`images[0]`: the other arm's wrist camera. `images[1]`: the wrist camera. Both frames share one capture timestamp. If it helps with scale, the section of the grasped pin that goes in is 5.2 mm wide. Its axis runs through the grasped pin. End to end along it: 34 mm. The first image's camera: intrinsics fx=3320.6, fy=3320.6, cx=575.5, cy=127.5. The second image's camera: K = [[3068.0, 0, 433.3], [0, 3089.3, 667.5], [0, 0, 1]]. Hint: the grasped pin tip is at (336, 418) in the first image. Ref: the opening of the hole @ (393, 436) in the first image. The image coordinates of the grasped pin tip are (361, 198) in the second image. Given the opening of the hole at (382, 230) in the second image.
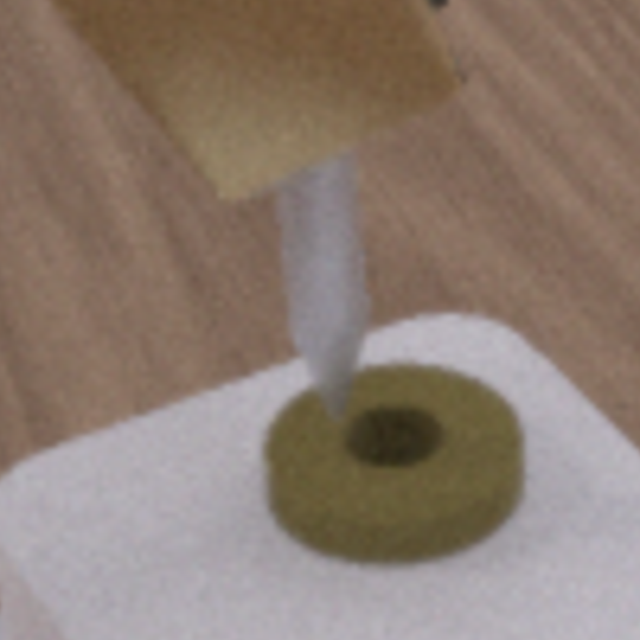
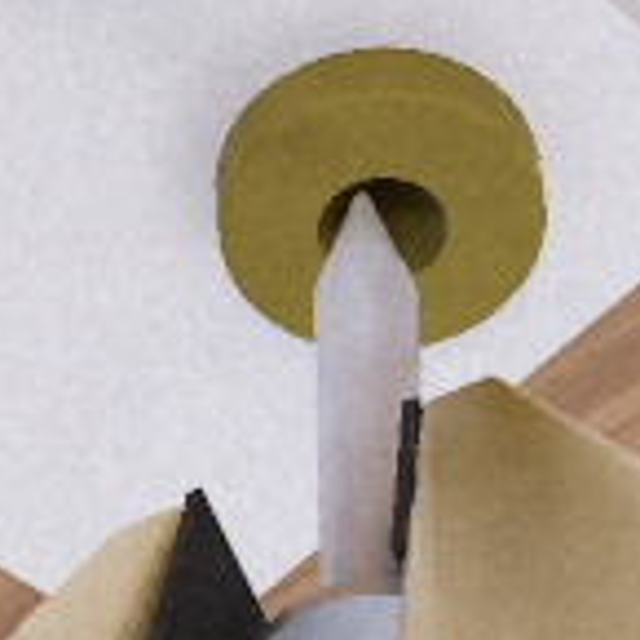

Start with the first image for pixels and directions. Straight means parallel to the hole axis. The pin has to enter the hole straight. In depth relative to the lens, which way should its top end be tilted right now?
Away from the lens
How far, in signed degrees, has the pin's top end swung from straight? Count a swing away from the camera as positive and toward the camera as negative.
-2°
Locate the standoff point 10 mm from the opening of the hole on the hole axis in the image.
(385, 314)
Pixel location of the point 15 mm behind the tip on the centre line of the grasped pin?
(321, 235)
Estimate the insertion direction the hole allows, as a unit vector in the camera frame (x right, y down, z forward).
[0.02, 0.85, 0.53]
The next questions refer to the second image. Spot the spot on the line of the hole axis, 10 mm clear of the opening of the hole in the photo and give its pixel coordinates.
(394, 354)
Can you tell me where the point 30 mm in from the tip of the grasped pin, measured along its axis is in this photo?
(377, 619)
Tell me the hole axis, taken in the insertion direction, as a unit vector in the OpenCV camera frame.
[-0.07, -0.72, 0.69]
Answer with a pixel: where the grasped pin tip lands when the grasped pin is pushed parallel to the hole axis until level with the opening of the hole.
(359, 177)
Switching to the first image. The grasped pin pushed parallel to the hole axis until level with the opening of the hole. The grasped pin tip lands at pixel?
(337, 439)
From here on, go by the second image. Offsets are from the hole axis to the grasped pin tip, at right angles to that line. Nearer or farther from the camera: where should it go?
farther
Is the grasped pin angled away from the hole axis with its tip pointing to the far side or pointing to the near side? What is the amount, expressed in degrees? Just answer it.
Near side, 1 degree
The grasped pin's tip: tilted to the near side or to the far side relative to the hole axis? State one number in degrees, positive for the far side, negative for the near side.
-1
